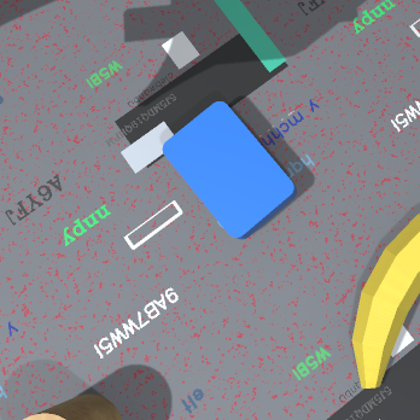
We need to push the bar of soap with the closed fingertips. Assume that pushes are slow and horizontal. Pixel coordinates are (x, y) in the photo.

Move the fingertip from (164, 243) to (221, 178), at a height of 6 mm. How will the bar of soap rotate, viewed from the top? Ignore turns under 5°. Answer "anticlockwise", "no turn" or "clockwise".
no turn
